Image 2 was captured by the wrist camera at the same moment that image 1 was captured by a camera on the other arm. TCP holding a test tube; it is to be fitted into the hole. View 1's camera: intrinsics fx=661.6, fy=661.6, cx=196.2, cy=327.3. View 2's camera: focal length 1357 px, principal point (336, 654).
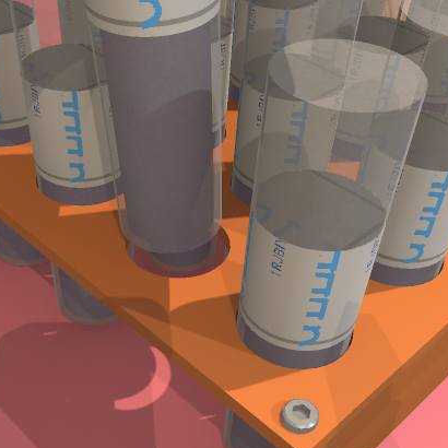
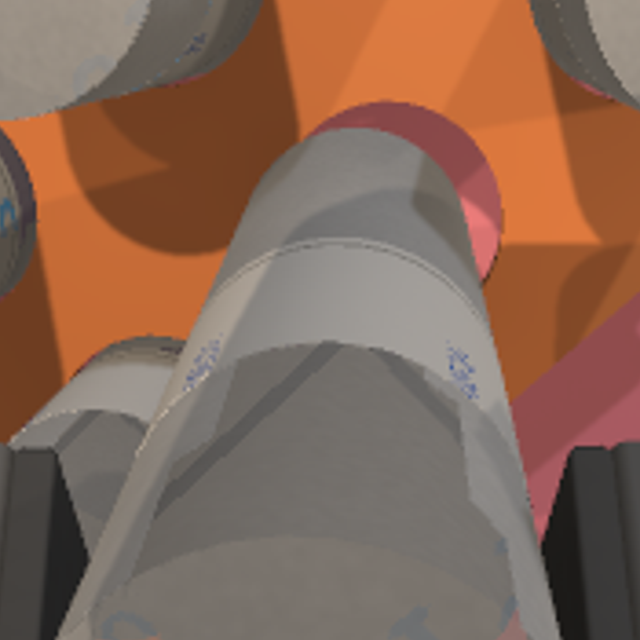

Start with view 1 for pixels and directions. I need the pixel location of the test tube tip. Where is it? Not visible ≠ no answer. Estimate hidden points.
(171, 222)
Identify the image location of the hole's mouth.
(177, 242)
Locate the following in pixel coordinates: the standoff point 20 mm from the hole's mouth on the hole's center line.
(179, 167)
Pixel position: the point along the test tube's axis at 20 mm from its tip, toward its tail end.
(165, 146)
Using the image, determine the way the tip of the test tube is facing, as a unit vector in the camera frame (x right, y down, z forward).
[0.04, 0.66, 0.75]
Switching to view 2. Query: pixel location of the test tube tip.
(355, 245)
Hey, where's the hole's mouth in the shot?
(386, 225)
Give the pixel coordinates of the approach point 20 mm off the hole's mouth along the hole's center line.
(378, 256)
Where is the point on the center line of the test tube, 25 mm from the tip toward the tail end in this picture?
(348, 312)
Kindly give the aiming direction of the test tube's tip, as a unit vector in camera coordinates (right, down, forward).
[0.03, -0.49, 0.87]
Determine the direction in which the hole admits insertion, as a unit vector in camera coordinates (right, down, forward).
[0.07, -0.43, 0.90]
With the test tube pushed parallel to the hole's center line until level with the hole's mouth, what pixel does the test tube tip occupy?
(357, 240)
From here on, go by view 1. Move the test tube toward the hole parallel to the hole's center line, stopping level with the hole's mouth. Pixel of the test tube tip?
(171, 234)
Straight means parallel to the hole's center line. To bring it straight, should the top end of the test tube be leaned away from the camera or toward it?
Lean it 2 degrees away from the camera.
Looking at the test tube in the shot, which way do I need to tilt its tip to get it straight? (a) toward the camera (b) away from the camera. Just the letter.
a
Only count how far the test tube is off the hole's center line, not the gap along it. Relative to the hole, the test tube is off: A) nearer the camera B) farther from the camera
B
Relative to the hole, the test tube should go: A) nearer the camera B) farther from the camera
A
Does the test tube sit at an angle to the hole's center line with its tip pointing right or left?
Right
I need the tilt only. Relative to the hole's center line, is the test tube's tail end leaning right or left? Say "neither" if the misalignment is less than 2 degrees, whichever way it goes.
Left
